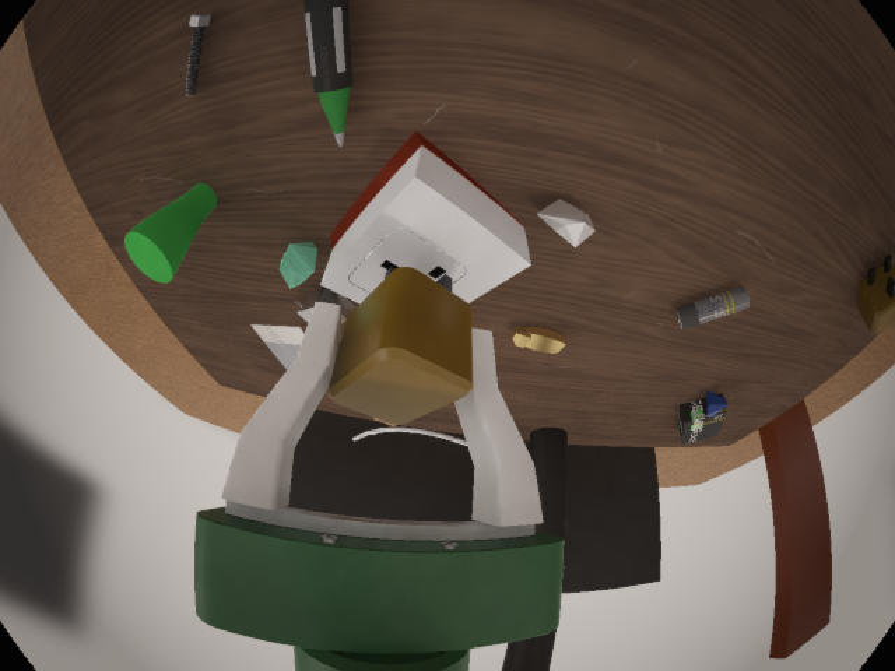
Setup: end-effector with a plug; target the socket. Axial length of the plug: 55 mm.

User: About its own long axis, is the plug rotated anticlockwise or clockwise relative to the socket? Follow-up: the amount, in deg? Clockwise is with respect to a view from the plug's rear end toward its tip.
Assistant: 0°

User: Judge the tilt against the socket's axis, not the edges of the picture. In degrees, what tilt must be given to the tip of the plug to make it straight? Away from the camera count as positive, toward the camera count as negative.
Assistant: -6°

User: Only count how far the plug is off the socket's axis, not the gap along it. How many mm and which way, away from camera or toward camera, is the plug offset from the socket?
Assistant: 3.5 mm toward the camera.

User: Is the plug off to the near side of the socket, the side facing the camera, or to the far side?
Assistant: near

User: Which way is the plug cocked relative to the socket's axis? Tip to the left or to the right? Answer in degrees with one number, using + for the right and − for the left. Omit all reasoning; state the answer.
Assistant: 1

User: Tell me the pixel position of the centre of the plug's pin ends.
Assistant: [410, 282]

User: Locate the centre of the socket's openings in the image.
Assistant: [405, 275]

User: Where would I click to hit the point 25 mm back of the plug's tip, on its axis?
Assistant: [403, 327]

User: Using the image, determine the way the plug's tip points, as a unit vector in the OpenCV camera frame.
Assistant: [0.02, -0.79, 0.61]

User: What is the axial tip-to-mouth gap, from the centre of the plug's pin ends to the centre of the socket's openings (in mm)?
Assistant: 6.8

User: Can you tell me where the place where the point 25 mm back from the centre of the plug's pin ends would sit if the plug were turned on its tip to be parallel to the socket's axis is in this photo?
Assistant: [404, 331]

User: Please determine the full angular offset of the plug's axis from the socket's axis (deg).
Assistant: 6
